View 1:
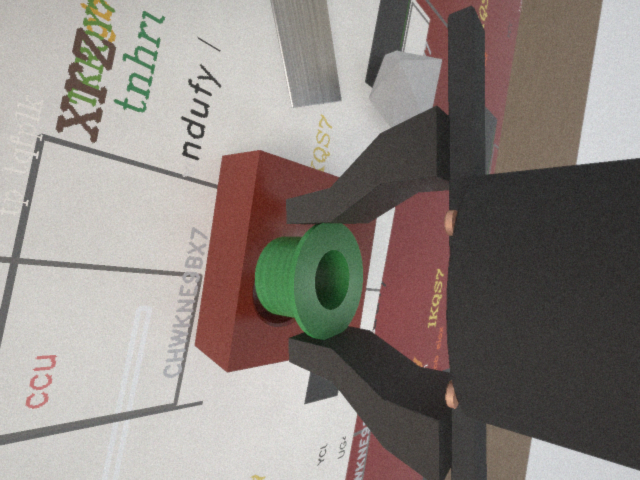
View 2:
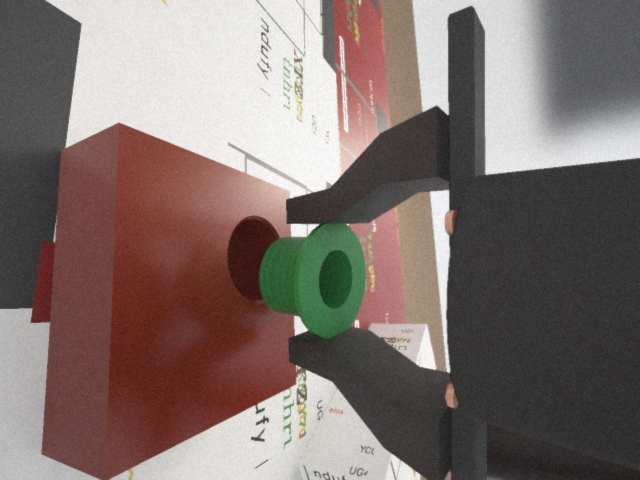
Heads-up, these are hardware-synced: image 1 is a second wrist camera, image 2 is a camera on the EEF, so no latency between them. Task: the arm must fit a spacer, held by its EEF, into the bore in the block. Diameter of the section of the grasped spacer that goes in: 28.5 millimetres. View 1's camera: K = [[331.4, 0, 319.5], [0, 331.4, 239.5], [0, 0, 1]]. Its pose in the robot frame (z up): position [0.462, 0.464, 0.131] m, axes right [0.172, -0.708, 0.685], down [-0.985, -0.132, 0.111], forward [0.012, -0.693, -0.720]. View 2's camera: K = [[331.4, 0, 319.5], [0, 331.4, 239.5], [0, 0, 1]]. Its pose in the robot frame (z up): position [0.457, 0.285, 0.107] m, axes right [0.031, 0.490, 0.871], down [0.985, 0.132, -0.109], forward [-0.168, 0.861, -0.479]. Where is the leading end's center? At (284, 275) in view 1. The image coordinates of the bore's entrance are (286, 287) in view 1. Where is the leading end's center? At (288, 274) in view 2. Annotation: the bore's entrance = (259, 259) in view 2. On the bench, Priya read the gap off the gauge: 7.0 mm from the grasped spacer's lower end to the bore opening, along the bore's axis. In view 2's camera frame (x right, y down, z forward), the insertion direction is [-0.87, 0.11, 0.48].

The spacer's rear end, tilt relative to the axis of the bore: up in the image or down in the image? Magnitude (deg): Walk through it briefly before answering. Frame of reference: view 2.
Leading end at (288, 274)
20 mm back along its center line: (331, 278)
If it were straight, that would be at (336, 271)
The difference has a component of 6.6 px down in the image
At about 2.95 px/mm, that's 6.6 / 2.95 = 2.2 mm
Its rear end leans asin(2.2 / 20) = 6° that way, so its leading end points up in the image
Final answer: down, 6°
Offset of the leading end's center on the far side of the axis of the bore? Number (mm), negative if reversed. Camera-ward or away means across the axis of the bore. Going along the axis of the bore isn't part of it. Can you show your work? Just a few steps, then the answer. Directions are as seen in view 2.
View 2: leading end at (288, 274), bore at (259, 259)
View 1: leading end at (284, 275), bore at (286, 287)
Let g be the gap along the axis, d the offset away from view 2's camera, and s the offset downward in view 2
s ≈ 6.7 mm
In view 2 it looks 9.9 mm out along the axis: 0.77 g + 0.63 d - 0.02 s = 9.9
In view 1 it looks -2.4 mm out along the axis: 0.65 g - 0.72 d - 0.25 s = -2.4
Solving: g = 7.0 mm, d = 7.3 mm
Final answer: 7.3
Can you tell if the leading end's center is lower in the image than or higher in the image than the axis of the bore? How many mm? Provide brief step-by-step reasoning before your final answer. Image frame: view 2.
Leading end at (288, 274), bore at (259, 259)
Gap along the axis ≈ 7.0 mm
Pushed straight in, it lands at (272, 275)
Its miss has a component of 17.9 px down in the image
Scale that way ≈ 2.68 px/mm
Offset = 17.9 / 2.68 = 6.7 mm
Final answer: lower, 6.7 mm
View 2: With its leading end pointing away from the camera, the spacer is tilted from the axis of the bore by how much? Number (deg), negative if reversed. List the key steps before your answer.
If it were straight, the spacer would be seen about 55° from end-on
It's seen about 47° from end-on
Its rear end leans 55 - 47 = 8° towards the camera, so its leading end points away from the camera
Final answer: 8
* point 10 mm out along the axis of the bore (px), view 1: (303, 293)
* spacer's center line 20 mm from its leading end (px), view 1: (328, 279)
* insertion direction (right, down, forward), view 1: [-0.68, -0.11, 0.72]
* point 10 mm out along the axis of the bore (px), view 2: (281, 256)
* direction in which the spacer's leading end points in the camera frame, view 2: [-0.79, 0.00, 0.61]
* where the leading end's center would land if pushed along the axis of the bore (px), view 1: (273, 271)
